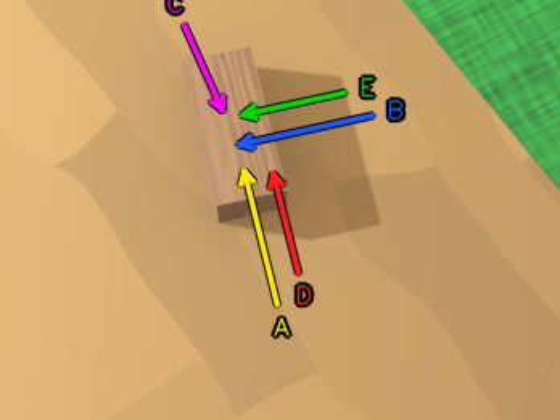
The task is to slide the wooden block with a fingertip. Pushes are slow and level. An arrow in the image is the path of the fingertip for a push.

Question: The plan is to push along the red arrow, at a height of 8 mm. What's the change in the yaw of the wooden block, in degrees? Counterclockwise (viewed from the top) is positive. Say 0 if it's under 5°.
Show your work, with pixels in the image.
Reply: The push goes from (298, 273) to (273, 173).
In the image, it goes mostly up.
The center of mass is at (234, 134).
The push's line passes right of the center of mass.
Pushing up, right of the center of mass, turns it counterclockwise.
Answer: 14
